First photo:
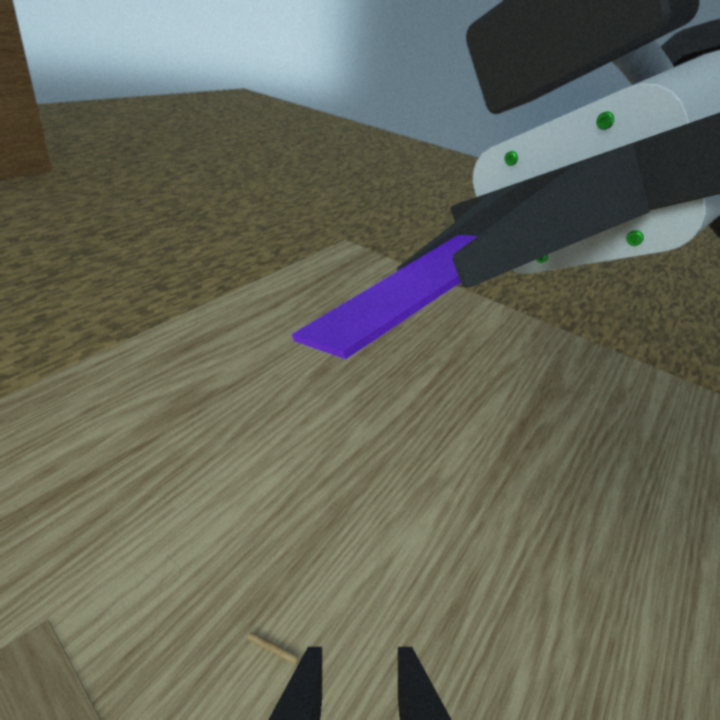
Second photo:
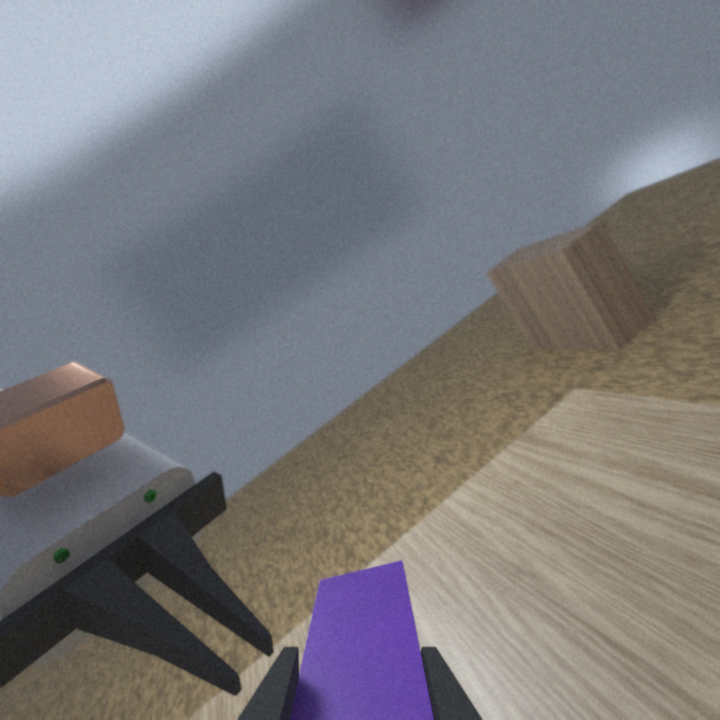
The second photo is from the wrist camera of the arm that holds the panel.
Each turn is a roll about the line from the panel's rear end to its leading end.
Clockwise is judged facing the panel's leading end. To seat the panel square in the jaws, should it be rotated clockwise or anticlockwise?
Anticlockwise

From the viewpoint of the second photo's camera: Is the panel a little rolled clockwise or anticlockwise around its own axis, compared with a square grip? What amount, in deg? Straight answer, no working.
Anticlockwise, 13.8°

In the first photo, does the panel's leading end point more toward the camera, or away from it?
Toward
